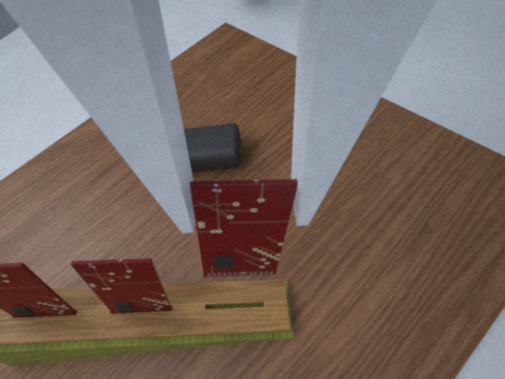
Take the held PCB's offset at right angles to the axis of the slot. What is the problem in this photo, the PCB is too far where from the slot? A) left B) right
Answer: B
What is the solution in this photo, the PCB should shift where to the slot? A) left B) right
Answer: A
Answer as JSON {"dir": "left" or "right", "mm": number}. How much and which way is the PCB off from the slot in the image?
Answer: {"dir": "right", "mm": 1.6}
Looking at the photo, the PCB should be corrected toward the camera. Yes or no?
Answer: No
